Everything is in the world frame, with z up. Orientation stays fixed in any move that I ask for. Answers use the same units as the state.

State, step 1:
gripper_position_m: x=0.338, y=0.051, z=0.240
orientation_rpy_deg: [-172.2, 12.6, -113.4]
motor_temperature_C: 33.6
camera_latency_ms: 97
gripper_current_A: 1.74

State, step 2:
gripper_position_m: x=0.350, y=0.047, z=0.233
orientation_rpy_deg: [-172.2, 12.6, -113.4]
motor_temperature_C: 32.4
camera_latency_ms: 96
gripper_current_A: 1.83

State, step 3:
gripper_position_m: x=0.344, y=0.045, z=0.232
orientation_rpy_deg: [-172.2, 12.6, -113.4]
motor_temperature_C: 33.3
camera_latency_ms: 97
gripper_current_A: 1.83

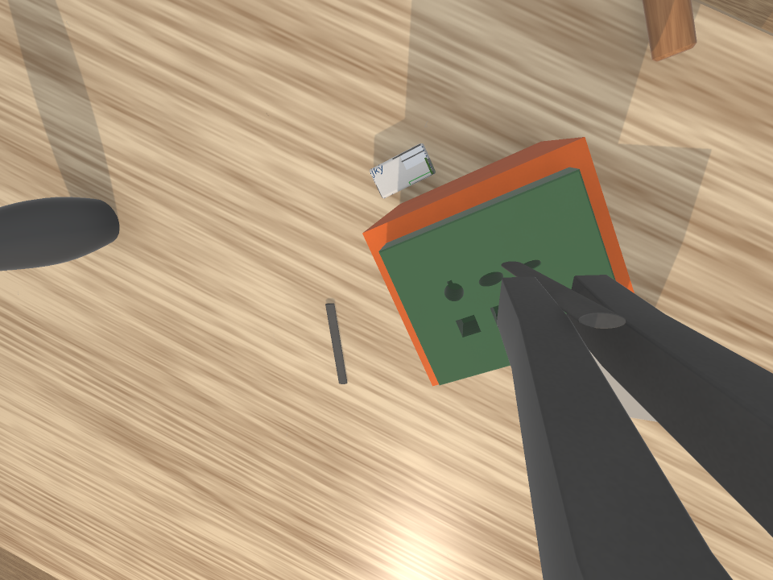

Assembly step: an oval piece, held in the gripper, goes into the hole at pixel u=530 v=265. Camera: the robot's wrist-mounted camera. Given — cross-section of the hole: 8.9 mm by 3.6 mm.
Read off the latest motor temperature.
33.3 C

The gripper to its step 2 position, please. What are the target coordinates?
x=0.350, y=0.047, z=0.233
